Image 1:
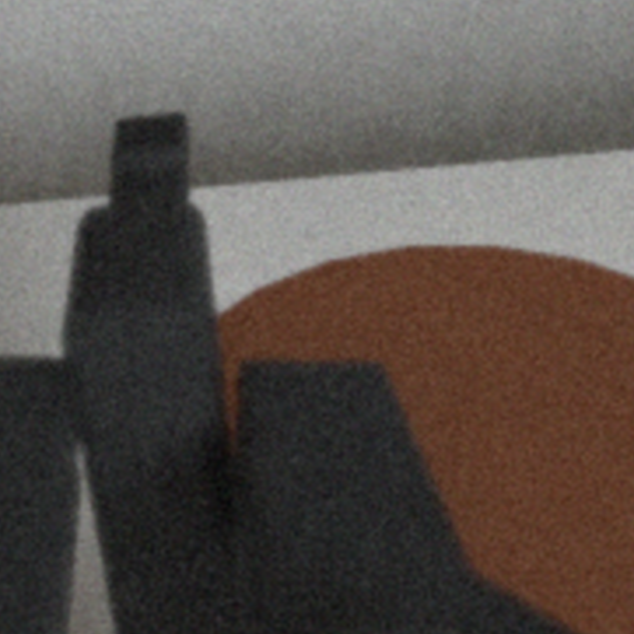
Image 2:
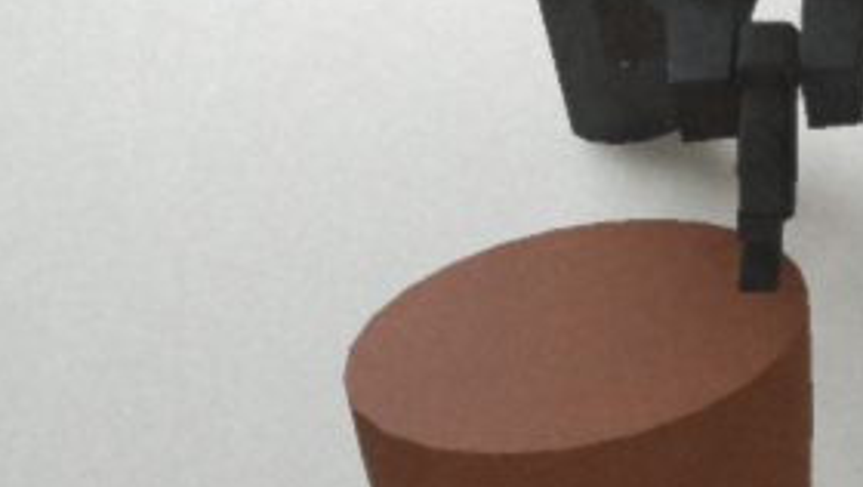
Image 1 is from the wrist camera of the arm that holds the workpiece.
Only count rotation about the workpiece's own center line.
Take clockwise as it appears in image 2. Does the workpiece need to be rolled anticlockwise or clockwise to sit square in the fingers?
anticlockwise
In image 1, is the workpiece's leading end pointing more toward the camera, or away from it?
away
